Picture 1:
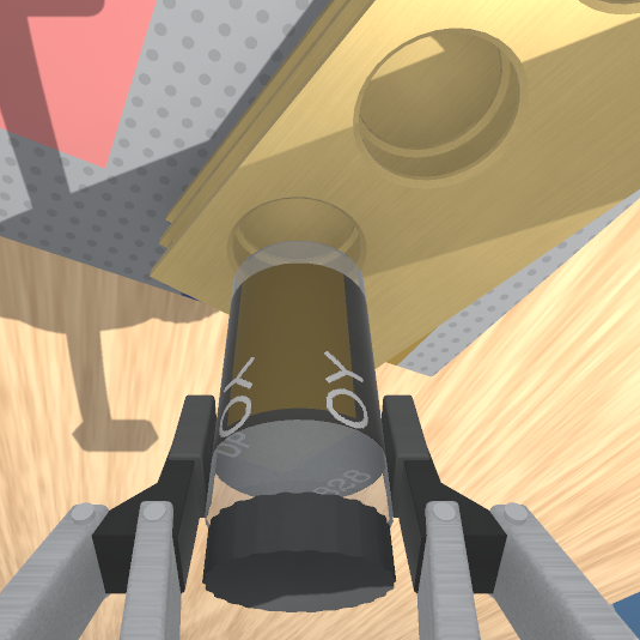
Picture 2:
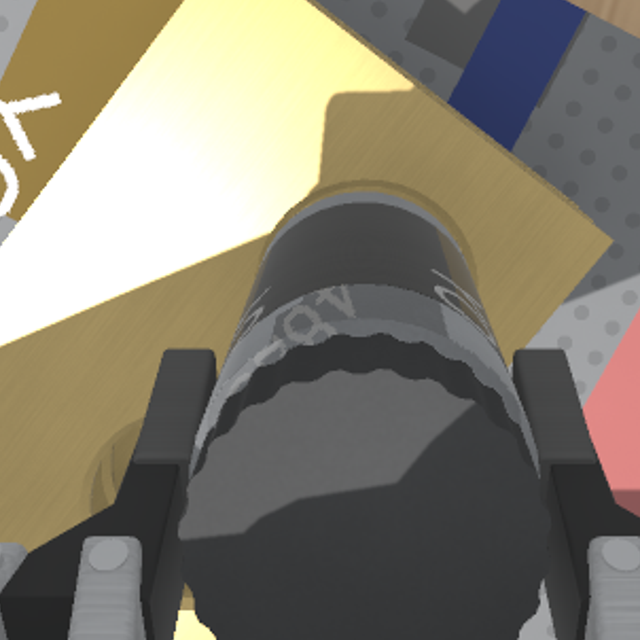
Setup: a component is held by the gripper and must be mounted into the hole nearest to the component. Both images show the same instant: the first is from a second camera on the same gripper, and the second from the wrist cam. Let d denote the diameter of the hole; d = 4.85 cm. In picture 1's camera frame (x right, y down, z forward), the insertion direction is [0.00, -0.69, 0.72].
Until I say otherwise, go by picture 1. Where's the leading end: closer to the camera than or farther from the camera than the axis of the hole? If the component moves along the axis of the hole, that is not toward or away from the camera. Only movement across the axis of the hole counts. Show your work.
Picture 1: leading end at (298, 286), hole at (296, 254)
Picture 2: leading end at (363, 294), hole at (366, 289)
Let g be the gap along the axis, d the offset away from picture 1's camera, and s the offset to the right in picture 1
s ≈ 0.7 mm
In picture 1 it looks 11.7 mm out along the axis: 0.67 g + 0.74 d = 11.7
In picture 2 it looks 1.1 mm out along the axis: 0.3 g - 0.95 d - 0.01 s = 1.1
Solving: g = 13.9 mm, d = 3.2 mm
Answer: farther
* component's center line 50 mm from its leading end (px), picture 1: (298, 407)
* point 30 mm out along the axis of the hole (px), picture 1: (296, 313)
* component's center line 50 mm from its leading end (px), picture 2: (364, 386)
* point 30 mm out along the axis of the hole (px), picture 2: (367, 334)
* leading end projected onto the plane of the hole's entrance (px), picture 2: (363, 275)
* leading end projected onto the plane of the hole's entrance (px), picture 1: (298, 260)
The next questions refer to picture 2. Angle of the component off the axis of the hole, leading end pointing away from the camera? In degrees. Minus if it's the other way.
0
